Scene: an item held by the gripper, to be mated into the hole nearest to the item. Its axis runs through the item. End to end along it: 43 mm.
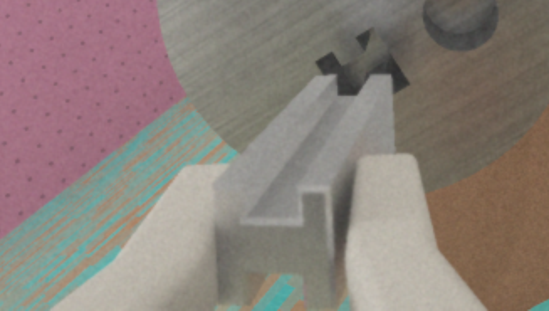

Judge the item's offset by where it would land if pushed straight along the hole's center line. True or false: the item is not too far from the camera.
False
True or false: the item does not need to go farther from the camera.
True
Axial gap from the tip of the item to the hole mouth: 15.7 mm
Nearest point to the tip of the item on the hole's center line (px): [351, 107]
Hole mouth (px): [362, 73]
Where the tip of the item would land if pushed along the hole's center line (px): [366, 77]
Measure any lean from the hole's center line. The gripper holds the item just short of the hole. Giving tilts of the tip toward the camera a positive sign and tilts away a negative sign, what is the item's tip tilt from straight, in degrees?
-4°
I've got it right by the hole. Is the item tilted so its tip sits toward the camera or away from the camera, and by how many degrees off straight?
Tip away from the camera, 4°
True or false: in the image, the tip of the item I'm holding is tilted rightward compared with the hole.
True
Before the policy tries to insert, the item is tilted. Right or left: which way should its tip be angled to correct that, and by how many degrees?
Left, 6 degrees
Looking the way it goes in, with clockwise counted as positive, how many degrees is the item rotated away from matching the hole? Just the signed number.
+29
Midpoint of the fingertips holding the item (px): [301, 193]
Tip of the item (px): [356, 112]
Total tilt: 8°
